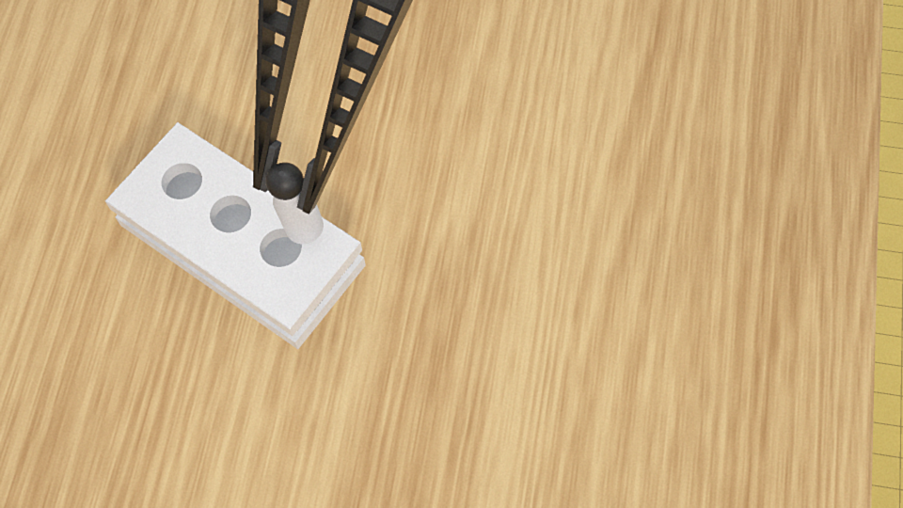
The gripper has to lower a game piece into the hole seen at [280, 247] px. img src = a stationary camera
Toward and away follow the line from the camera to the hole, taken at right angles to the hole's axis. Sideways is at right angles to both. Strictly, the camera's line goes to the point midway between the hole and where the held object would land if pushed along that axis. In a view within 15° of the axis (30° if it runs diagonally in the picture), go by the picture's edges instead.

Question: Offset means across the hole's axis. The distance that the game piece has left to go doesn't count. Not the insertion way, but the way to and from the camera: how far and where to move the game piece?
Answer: 3.6 mm closer to the camera

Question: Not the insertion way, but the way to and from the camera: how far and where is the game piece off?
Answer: 3.6 mm too far from the camera

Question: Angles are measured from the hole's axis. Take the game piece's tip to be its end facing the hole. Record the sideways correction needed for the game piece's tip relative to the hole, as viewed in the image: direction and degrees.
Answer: Left, 2.5°

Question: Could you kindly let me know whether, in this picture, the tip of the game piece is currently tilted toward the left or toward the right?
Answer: The tip is tilted toward the right.

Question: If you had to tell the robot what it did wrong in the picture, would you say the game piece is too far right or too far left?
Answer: I'd say it's too far right.

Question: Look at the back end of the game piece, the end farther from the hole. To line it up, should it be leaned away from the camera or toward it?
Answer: Away
